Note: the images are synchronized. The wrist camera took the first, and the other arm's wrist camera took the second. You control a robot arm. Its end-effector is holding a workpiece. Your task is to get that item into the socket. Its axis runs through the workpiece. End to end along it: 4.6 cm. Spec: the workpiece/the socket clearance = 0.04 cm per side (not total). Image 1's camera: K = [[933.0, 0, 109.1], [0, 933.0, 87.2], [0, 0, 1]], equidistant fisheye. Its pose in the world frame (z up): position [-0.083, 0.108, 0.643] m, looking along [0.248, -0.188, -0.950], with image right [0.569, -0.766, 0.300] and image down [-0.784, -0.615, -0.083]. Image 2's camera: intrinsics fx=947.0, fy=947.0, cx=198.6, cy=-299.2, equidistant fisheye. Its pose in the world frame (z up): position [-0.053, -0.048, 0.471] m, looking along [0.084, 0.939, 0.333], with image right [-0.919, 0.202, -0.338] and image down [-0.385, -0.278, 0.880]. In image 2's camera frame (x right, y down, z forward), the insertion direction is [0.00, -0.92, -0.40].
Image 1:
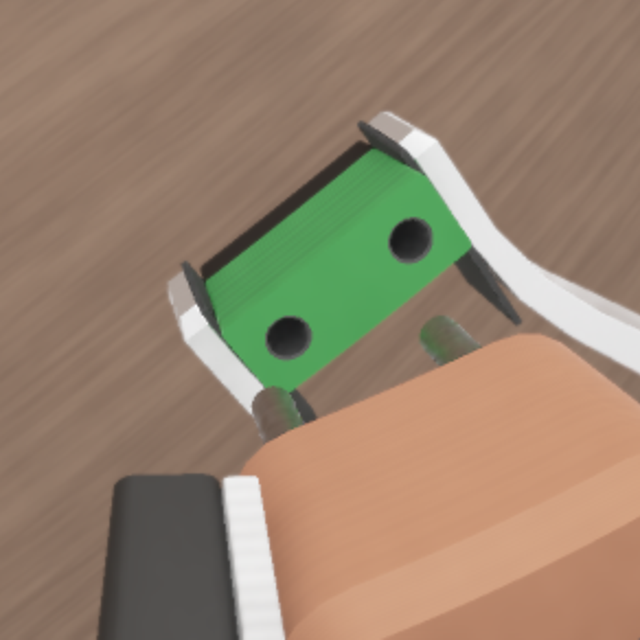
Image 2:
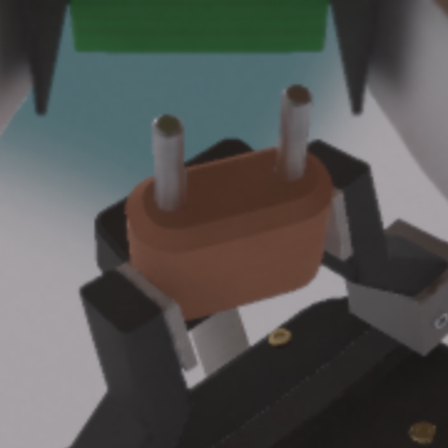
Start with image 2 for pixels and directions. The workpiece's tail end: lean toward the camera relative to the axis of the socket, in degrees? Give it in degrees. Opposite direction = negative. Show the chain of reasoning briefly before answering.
Tip at [233, 108]
30 mm back along its center line: [229, 227]
If it were straight, that would be at [229, 227]
The difference has a component of 0.0 px away from the camera
At about 4.91 px/mm, that's 0.0 / 4.91 = 0.0 mm
Its tail end leans asin(0.0 / 30) = 0° that way
Final answer: 0
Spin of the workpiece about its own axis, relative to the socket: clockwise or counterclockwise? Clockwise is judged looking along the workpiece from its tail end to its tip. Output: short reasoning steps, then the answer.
Across its tip, its midline runs from [153, 126] to [311, 89]
Matched to the socket, that would run from [150, 108] to [317, 106]
So it's rolled about 17° clockwise
Final answer: clockwise
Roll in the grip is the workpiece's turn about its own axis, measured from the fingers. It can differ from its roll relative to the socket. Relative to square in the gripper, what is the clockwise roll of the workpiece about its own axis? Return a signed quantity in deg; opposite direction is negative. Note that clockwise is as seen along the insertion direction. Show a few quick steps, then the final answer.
Across its tip, its midline runs from [153, 126] to [311, 89]
Square in the fingers, that would run from [167, 148] to [294, 71]
So it's rolled about 22° counterclockwise
Final answer: -22
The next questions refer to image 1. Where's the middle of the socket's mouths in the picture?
[350, 289]
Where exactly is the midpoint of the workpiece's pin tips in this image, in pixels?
[355, 368]
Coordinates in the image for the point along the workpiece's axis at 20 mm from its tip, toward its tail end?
[413, 455]
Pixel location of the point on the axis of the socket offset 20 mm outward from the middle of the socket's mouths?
[399, 348]
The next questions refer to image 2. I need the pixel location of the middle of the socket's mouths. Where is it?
[199, 20]
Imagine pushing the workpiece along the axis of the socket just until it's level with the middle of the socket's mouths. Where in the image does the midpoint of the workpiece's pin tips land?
[236, 22]
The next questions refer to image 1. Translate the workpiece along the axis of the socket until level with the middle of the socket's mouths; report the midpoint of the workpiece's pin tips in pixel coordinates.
[320, 316]
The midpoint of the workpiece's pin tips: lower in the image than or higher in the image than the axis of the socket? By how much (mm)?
lower, 3.2 mm
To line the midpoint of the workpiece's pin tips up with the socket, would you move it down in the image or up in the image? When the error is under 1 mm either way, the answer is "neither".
up
